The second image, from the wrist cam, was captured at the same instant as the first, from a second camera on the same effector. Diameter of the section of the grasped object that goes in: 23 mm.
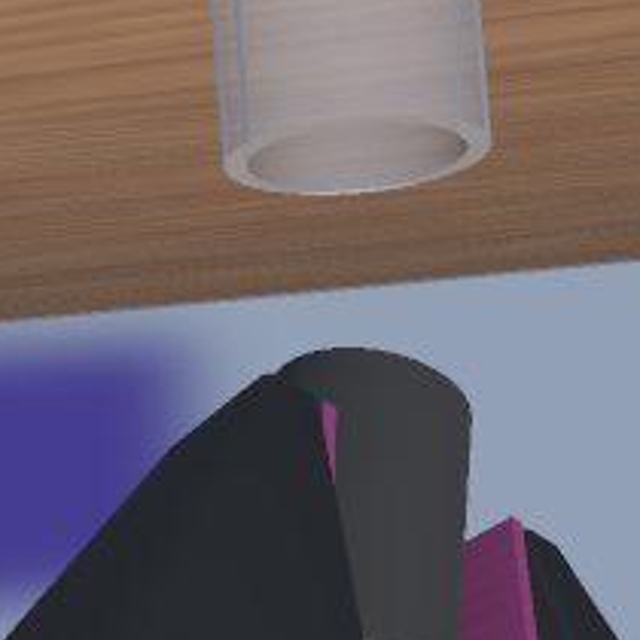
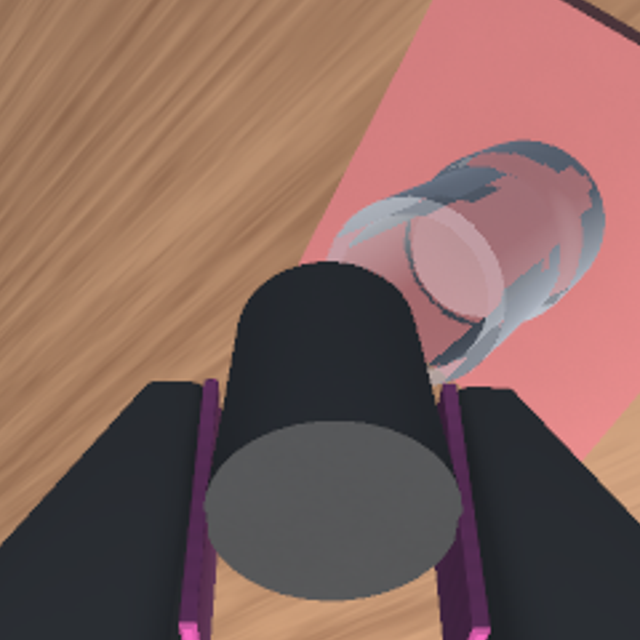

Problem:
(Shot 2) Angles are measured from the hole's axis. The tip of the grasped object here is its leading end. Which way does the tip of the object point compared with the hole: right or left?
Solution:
Left
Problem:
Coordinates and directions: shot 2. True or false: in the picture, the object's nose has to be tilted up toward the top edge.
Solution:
False
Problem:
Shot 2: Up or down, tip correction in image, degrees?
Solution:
Down 15.7°
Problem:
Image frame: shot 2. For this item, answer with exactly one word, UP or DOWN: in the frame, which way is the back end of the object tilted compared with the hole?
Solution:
DOWN
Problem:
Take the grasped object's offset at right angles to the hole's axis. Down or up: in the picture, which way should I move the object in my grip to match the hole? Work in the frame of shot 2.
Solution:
down
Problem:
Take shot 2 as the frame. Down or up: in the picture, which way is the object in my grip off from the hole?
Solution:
up
